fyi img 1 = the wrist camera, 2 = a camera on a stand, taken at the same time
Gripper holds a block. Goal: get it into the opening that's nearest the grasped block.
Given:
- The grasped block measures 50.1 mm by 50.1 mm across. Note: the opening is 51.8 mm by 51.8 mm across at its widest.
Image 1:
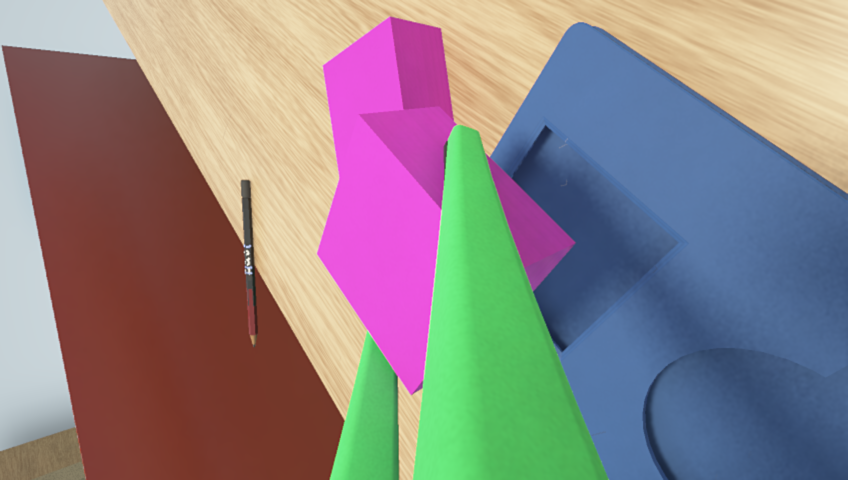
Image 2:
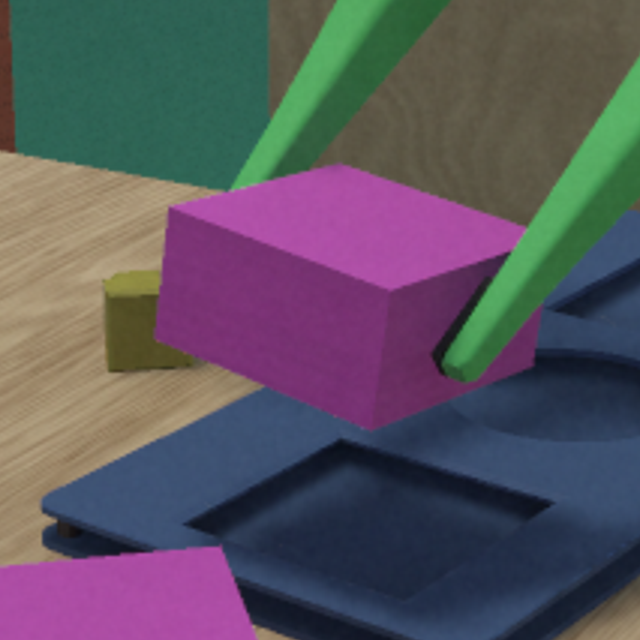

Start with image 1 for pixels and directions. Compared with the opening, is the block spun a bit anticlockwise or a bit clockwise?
clockwise
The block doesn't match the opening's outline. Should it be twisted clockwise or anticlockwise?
anticlockwise
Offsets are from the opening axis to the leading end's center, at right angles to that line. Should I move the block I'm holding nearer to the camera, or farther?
I should move it nearer.
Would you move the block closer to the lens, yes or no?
Yes
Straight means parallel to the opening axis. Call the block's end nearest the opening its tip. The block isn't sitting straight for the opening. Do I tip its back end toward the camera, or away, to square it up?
Toward
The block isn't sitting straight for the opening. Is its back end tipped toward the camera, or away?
Away
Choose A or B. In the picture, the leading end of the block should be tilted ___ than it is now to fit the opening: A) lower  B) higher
A
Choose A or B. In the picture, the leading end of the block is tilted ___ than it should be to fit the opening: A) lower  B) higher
B
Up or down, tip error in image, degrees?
Up 7°
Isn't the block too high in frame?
Yes
